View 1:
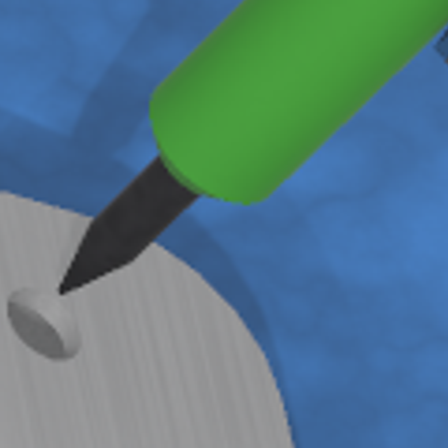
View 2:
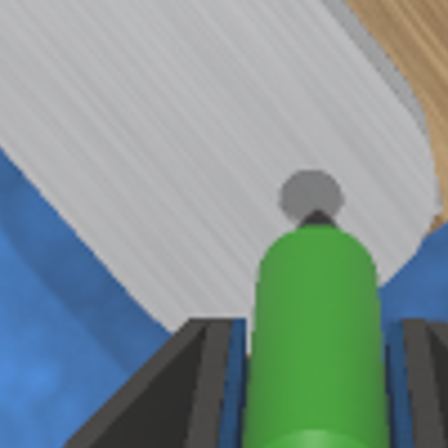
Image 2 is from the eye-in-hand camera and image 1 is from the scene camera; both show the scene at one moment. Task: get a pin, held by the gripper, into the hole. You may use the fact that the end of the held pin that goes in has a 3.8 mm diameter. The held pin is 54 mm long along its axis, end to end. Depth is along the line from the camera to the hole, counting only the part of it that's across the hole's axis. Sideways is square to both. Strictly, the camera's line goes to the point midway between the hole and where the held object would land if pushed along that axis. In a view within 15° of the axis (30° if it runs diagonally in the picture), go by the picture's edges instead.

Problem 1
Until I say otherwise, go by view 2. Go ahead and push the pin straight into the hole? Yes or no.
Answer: Yes. It's lined up and straight, so push it straight in.
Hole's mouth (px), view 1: (43, 324)
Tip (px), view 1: (61, 291)
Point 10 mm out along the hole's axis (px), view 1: (133, 236)
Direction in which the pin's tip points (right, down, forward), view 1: [-0.44, 0.52, 0.73]
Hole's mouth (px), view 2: (310, 198)
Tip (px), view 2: (318, 211)
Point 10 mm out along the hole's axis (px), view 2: (309, 238)
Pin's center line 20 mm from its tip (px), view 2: (317, 297)
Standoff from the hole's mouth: 3 mm
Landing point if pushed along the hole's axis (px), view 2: (318, 200)
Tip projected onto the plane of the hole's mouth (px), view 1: (36, 316)
